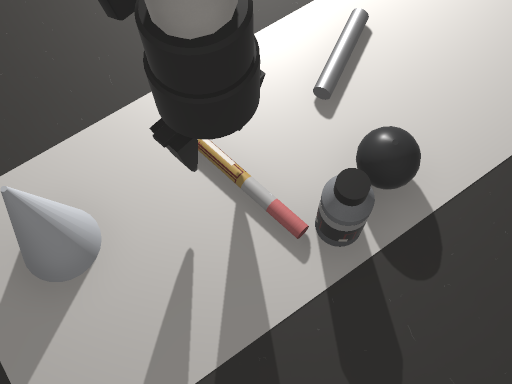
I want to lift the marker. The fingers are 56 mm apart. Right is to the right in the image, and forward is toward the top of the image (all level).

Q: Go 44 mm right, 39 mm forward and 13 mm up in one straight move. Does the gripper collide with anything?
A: No.
